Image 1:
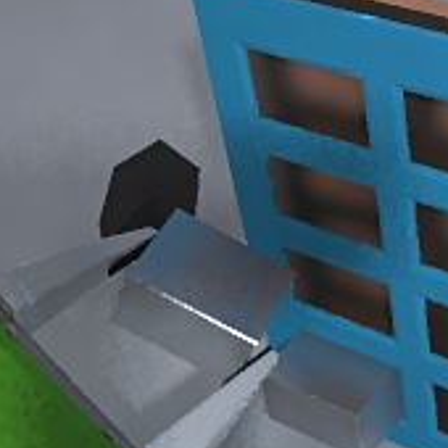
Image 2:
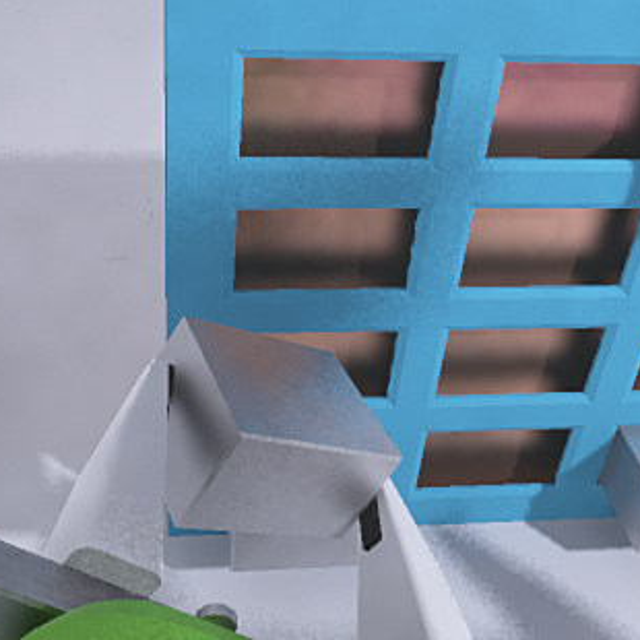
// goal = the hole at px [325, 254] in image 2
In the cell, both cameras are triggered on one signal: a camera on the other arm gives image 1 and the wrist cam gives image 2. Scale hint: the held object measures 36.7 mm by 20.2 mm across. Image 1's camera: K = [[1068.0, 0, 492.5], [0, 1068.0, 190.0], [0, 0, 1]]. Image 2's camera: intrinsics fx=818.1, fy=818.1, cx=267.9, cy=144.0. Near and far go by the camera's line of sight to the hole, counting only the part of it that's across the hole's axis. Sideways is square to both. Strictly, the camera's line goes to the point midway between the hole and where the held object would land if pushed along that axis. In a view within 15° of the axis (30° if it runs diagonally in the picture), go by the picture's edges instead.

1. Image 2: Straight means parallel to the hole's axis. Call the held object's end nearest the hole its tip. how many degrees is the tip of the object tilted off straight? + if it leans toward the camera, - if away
+4°

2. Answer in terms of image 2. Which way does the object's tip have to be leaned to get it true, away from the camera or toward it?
Away

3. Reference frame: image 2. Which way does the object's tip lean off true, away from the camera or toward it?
Toward

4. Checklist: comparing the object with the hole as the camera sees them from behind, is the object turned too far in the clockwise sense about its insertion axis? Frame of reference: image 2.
Yes

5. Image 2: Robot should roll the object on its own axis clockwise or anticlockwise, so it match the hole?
anticlockwise

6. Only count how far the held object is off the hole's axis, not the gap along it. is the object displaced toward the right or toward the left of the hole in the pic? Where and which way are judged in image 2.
toward the left

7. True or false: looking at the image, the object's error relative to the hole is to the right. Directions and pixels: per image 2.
False

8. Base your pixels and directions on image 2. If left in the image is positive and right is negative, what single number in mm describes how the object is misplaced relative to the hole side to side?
+21.7 mm

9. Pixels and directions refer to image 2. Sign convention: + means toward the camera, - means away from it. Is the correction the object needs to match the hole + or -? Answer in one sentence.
The correction is +.

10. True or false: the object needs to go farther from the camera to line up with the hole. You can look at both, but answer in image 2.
False

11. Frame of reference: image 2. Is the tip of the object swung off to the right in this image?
No.

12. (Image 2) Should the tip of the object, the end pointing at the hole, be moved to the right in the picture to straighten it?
Yes

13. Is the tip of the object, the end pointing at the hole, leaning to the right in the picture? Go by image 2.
No
